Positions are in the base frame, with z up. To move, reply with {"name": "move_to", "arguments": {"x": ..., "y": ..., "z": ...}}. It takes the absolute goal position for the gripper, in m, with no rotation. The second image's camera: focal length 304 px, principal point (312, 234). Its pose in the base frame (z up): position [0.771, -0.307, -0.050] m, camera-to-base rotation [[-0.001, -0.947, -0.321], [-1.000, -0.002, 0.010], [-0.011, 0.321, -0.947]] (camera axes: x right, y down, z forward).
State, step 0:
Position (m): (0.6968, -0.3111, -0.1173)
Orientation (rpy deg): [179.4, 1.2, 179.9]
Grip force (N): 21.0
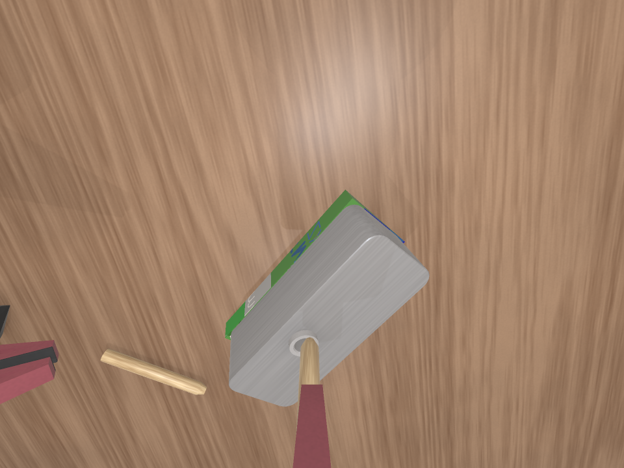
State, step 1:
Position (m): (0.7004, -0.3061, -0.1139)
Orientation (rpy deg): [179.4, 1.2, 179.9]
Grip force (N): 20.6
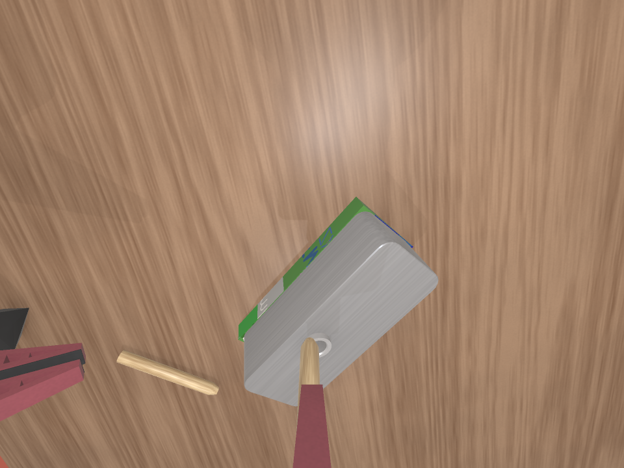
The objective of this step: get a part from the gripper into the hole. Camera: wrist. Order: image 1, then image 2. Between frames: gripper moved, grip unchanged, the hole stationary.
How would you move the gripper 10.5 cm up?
{"name": "move_to", "arguments": {"x": 0.7004, "y": -0.3061, "z": -0.0089}}
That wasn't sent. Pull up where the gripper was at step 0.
(0.6968, -0.3111, -0.1173)
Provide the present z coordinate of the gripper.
-0.1139
